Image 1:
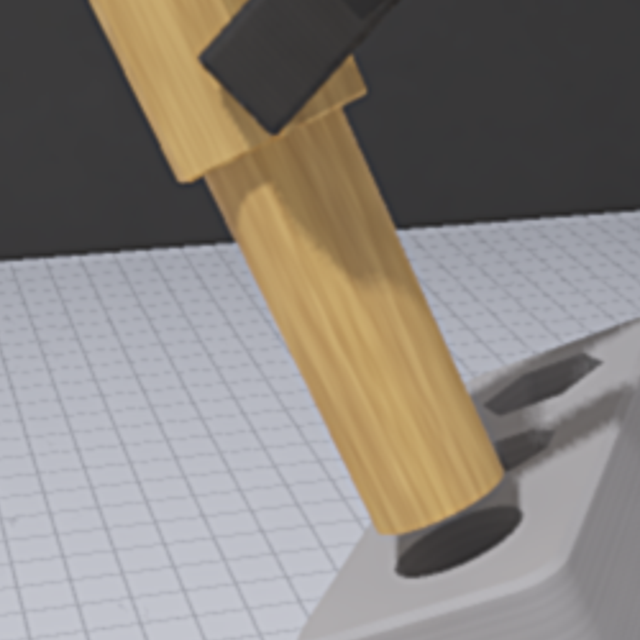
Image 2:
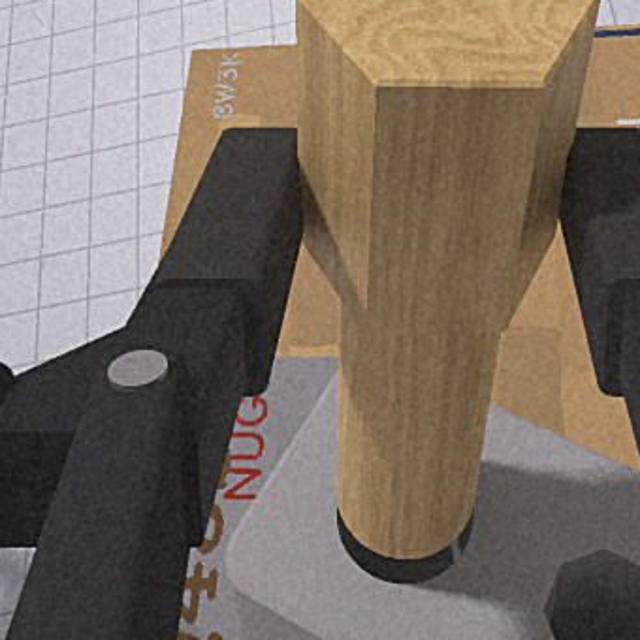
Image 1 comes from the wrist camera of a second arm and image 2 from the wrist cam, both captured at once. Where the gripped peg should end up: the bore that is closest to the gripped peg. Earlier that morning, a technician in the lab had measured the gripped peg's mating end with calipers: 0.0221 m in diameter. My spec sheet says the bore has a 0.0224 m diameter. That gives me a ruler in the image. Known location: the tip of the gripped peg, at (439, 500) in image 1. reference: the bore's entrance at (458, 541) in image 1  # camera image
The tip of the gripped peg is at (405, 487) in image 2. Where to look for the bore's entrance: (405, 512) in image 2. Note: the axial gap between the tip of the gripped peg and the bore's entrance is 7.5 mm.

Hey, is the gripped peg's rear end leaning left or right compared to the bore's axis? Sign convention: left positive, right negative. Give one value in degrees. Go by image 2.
-3
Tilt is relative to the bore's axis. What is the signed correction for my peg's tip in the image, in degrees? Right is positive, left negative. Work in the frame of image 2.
3°
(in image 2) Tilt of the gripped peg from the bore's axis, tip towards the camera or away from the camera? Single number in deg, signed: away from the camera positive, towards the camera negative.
0
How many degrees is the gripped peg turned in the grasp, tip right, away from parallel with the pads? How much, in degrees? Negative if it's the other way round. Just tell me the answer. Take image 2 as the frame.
-4
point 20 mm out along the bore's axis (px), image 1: (406, 430)
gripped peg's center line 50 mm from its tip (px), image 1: (299, 200)
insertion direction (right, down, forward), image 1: [0.42, 0.82, 0.39]
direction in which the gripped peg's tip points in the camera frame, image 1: [0.42, 0.84, 0.35]
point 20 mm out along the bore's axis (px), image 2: (406, 444)
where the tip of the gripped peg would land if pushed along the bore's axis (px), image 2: (405, 512)
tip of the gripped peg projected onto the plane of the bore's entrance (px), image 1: (458, 541)
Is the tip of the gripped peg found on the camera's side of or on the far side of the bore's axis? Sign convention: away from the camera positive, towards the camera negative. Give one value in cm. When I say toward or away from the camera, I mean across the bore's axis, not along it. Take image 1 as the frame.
0.0
